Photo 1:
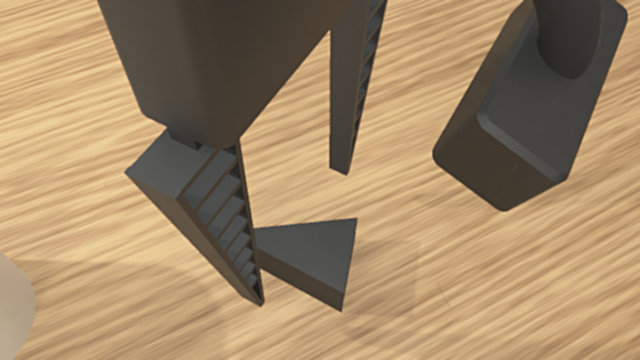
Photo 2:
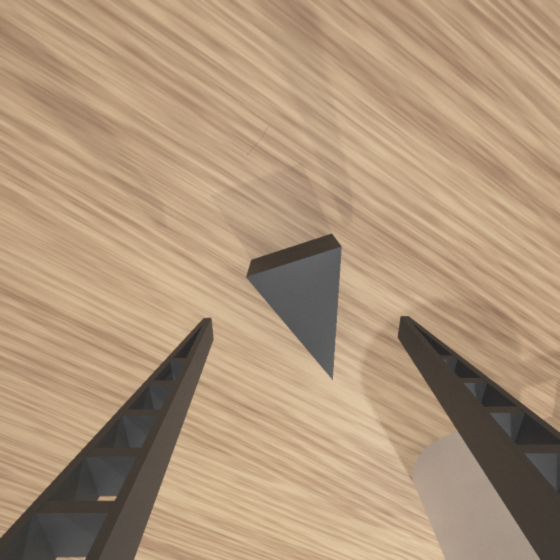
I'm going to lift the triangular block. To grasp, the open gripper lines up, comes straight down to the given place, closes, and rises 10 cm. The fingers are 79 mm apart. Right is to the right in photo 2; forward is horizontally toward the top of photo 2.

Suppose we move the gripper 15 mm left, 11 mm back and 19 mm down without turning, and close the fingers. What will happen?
It's held firmly, and lifts cleanly.

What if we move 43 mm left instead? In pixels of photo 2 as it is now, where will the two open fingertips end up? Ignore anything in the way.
(110, 328) and (296, 326)
